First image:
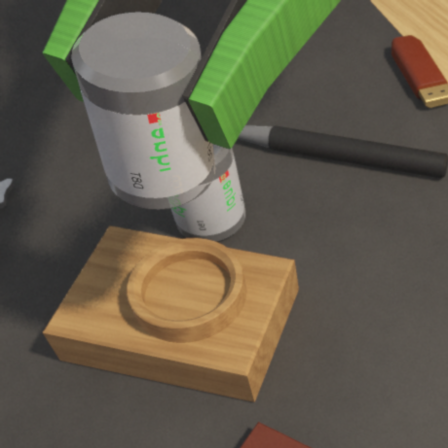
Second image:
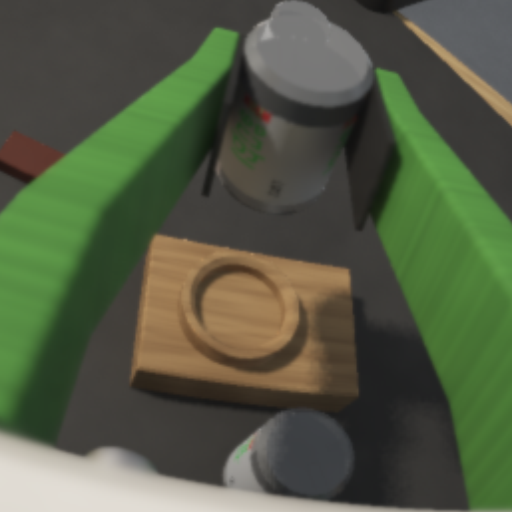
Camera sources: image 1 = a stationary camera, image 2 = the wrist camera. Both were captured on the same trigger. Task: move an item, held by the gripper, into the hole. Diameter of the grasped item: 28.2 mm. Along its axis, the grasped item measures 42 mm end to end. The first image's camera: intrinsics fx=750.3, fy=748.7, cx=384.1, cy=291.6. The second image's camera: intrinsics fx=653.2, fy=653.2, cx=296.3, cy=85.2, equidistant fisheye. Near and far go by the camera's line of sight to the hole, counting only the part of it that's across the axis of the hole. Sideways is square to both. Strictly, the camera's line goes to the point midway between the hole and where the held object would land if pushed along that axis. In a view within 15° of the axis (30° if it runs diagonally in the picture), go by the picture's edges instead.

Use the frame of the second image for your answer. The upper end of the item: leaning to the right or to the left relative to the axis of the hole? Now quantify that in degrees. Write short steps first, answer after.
Lower end at (269, 173)
30 mm back along its center line: (299, 90)
If it were straight, that would be at (310, 93)
The difference has a component of 11.9 px to the left
At about 4.51 px/mm, that's 11.9 / 4.51 = 2.6 mm
Its upper end leans asin(2.6 / 30) = 5° that way, so its lower end points to the right
Answer: Left, 5°

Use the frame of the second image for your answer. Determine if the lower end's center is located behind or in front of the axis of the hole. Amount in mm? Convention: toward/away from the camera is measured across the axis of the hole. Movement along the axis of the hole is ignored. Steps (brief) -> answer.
The second image: lower end at (269, 173), hole at (242, 301)
The first image: lower end at (163, 175), hole at (185, 280)
Let g be the gap along the axis, d the offset away from the second image's camera, and s the offset to the right in the second image
s ≈ -11.5 mm
In the second image it looks 31.0 mm out along the axis: 0.51 g + 0.86 d + 0.05 s = 31.0
In the first image it looks 28.8 mm out along the axis: 0.65 g - 0.38 d + 0.66 s = 28.8
Solving: g = 57.5 mm, d = 2.6 mm
Answer: Behind, 2.6 mm
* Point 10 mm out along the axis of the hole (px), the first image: (178, 261)
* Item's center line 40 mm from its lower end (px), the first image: (136, 50)
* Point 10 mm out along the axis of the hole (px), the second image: (251, 288)
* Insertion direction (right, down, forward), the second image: [-0.34, 0.68, 0.65]
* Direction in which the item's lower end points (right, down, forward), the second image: [-0.25, 0.71, 0.66]
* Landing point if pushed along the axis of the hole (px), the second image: (214, 278)
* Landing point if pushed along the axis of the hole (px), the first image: (203, 301)
